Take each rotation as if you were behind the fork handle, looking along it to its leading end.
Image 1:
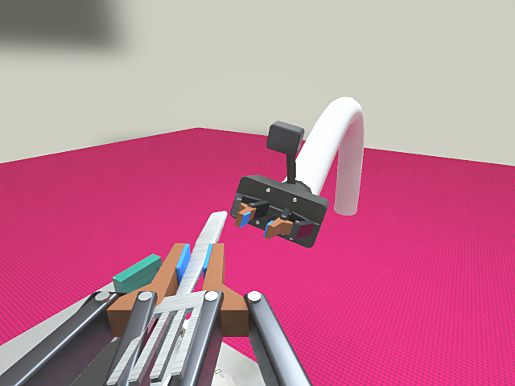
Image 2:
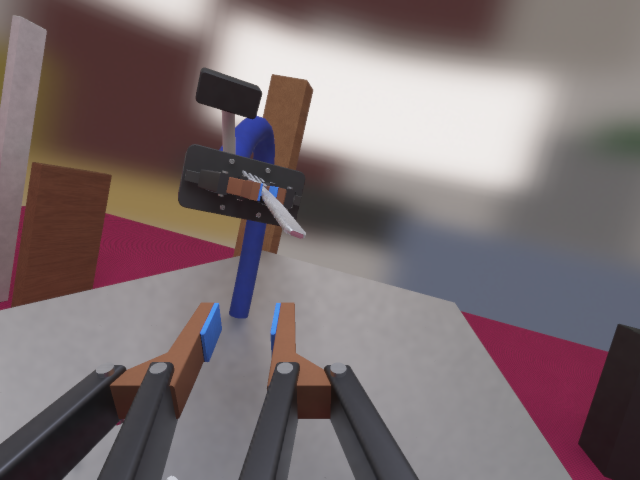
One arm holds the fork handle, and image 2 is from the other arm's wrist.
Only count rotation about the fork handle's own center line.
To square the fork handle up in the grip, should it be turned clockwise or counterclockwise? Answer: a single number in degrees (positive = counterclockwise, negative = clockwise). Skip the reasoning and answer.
-10
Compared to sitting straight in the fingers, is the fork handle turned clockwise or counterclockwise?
Counterclockwise
